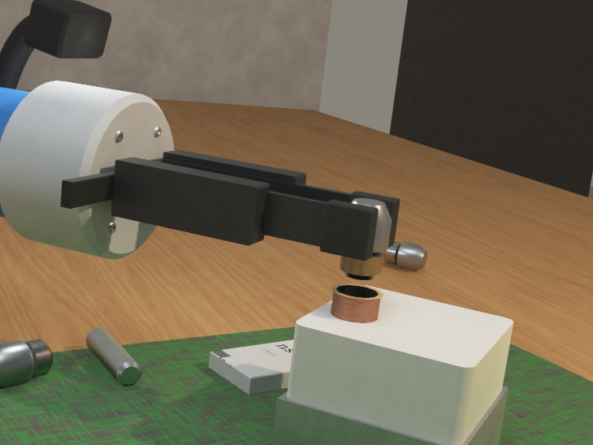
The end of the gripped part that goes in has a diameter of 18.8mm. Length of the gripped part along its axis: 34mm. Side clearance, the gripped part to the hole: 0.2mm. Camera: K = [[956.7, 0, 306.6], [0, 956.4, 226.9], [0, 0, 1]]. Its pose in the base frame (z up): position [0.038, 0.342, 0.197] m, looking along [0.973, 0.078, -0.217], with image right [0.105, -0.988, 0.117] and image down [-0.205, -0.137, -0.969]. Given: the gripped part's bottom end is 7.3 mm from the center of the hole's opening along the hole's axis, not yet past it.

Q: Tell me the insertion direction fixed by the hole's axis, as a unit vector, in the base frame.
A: [0.00, 0.00, -1.00]

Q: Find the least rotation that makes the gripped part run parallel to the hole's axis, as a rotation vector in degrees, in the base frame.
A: [0, 0, 0]

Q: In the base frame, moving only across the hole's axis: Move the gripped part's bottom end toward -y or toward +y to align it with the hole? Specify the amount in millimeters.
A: 0 mm
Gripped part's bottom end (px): [359, 275]
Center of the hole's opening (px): [357, 291]
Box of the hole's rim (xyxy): [336, 285, 378, 298]
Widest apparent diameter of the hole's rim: 42 px
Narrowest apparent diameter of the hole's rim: 12 px
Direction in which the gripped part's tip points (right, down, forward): [-0.11, 0.97, 0.22]
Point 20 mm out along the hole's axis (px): [363, 248]
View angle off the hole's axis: 74°
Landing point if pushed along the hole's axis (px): [357, 291]
